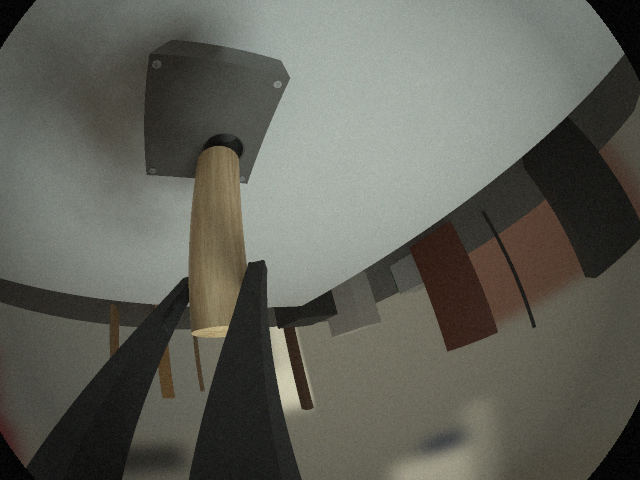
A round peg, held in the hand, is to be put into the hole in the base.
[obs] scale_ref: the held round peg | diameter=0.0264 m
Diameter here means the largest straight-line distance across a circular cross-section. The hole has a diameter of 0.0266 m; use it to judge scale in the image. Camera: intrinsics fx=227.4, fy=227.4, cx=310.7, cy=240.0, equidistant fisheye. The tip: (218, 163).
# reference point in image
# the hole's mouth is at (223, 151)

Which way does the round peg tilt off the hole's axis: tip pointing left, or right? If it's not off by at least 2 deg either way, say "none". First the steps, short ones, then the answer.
Tip at (218, 163)
50 mm back along its center line: (216, 229)
If it were straight, that would be at (215, 229)
The difference has a component of 0.9 px right
At about 2.01 px/mm, that's 0.9 / 2.01 = 0.4 mm
Its rear end leans asin(0.4 / 50) = 0° that way
Final answer: none

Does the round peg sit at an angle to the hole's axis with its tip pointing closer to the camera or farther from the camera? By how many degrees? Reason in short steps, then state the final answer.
If it were straight, the round peg would be seen about 39° from end-on
It's seen about 39° from end-on
Its rear end leans 39 - 39 = 0°
Final answer: 0 deg

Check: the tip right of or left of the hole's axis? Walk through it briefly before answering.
Tip at (218, 163), hole at (223, 151)
Gap along the axis ≈ 12.1 mm
Pushed straight in, it lands at (219, 151)
Its miss has a component of 3.9 px left
Scale that way ≈ 1.48 px/mm
Offset = 3.9 / 1.48 = 2.6 mm
Final answer: Left

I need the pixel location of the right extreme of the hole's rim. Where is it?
(242, 152)

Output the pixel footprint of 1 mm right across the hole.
1.5

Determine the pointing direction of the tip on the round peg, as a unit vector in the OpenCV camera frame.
[-0.23, -0.85, 0.48]
